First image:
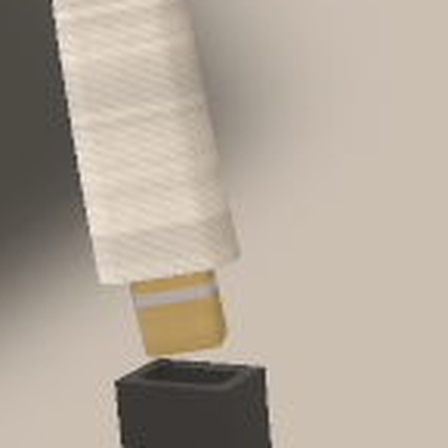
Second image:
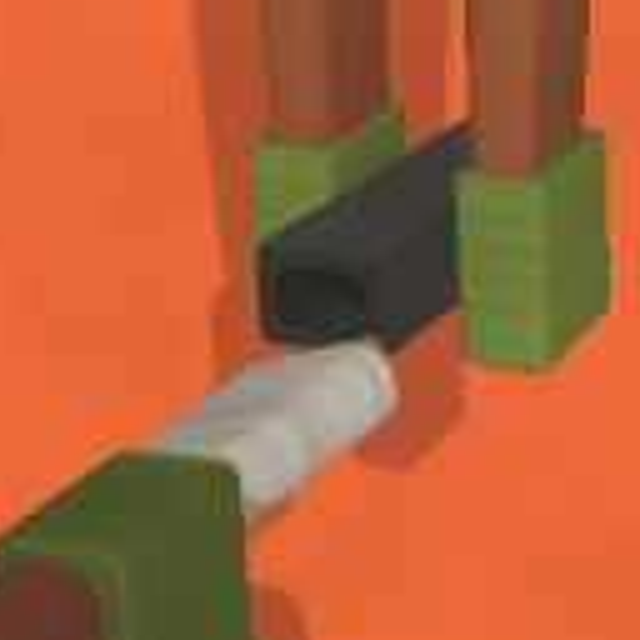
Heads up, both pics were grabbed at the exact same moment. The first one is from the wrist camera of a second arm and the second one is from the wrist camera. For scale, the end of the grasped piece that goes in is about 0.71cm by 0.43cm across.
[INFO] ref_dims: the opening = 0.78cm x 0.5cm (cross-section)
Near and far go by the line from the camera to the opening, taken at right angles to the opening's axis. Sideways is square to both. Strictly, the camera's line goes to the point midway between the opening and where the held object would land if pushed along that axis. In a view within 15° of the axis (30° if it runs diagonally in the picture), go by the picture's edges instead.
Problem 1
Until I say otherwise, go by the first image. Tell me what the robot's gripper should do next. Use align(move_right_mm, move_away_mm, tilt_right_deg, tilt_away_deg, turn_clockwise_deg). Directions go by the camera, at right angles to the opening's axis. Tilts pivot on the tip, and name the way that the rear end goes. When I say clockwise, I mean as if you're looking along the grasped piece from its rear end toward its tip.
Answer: align(0.0, -5.3, 9, 1, 16)
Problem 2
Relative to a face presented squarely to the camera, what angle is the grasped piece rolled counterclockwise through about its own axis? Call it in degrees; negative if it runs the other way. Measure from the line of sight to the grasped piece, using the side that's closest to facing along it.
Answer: -15
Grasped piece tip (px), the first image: [187, 345]
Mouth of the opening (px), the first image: [190, 374]
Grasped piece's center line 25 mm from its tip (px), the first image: [128, 55]
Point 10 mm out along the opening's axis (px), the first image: [181, 254]
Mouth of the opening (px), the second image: [320, 302]
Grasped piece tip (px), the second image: [346, 369]
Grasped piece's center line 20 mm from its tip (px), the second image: [250, 444]
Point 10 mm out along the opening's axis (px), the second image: [257, 344]
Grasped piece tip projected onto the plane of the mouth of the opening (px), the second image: [352, 364]
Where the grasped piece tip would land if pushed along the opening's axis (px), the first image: [188, 358]
